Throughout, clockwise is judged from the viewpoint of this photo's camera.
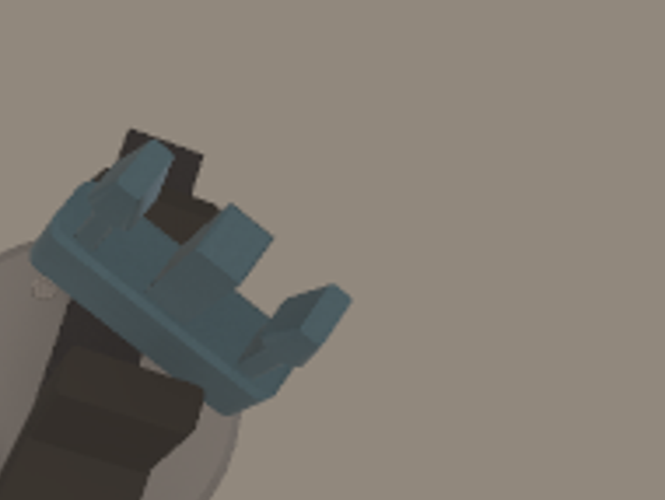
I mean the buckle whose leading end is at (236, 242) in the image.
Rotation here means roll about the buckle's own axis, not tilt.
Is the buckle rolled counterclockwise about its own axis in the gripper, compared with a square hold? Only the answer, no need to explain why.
No
